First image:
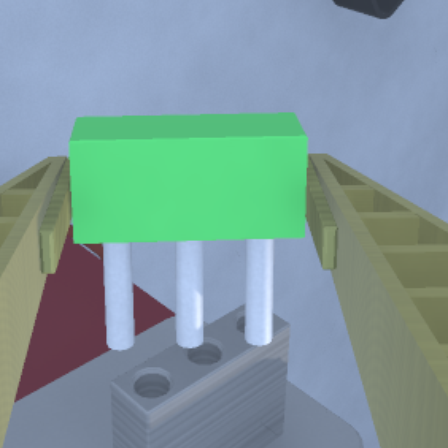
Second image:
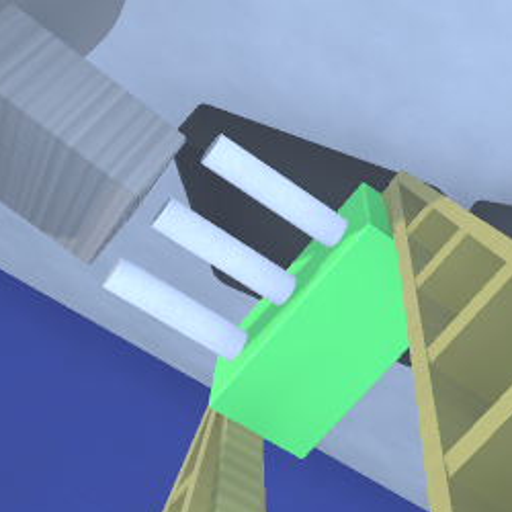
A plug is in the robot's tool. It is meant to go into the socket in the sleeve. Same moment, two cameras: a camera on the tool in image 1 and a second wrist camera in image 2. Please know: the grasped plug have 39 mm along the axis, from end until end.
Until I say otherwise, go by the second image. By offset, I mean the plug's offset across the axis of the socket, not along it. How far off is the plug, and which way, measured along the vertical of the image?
1.8 mm toward the top
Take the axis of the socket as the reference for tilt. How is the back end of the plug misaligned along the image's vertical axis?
Tilted up
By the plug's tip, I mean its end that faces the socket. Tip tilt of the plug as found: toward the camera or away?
As found, the tip is tilted 7° toward the camera.
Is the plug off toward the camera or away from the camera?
toward the camera
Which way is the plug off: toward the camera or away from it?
Toward the camera, 2.2 mm.
